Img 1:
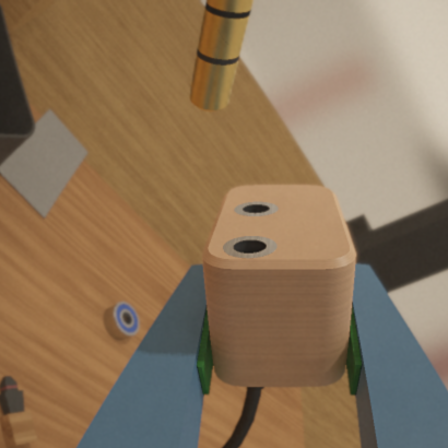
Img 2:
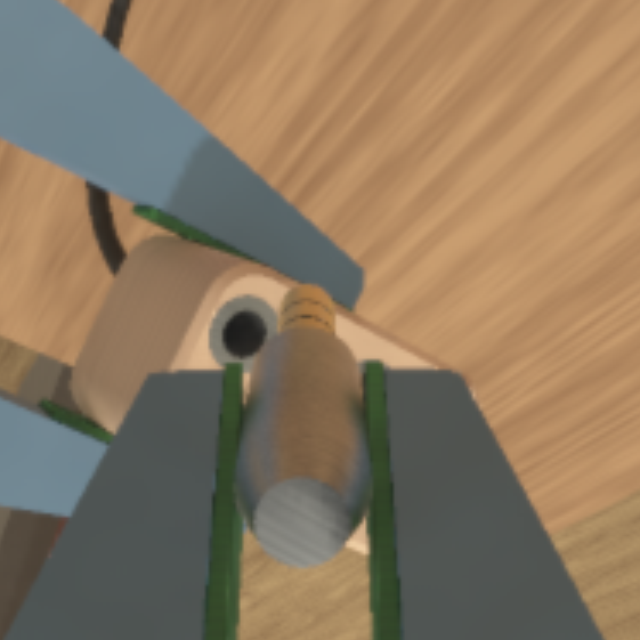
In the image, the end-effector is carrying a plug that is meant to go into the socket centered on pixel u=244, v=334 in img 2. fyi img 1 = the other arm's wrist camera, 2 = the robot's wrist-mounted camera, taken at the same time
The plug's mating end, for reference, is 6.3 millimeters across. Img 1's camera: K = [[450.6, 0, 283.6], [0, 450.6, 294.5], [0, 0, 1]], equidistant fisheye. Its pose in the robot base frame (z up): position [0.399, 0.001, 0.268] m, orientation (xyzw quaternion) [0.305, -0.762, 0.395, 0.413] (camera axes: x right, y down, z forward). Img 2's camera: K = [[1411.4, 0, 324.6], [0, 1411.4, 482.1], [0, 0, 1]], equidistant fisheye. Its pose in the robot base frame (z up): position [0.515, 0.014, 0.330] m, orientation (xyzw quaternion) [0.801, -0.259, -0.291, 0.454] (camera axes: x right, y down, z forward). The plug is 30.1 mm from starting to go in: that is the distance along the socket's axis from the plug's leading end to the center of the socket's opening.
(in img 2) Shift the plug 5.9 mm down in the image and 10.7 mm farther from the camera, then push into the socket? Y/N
No. Tilt the plug's tail end 13.1 deg up in the image and 26.8 deg farther from the camera, pivoting on its tip. Then make that move, and push it straight in.
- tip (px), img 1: x=208, y=103
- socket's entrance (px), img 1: x=249, y=246
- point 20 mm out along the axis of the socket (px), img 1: x=246, y=149
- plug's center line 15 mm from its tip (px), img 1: x=225, y=19
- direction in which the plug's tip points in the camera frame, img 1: [-0.26, 0.54, 0.80]
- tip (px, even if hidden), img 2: x=306, y=309
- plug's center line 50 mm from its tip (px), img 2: x=303, y=447
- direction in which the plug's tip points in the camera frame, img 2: [-0.01, -0.34, 0.94]
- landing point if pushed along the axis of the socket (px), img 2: x=196, y=268
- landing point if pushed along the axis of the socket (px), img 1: x=218, y=271
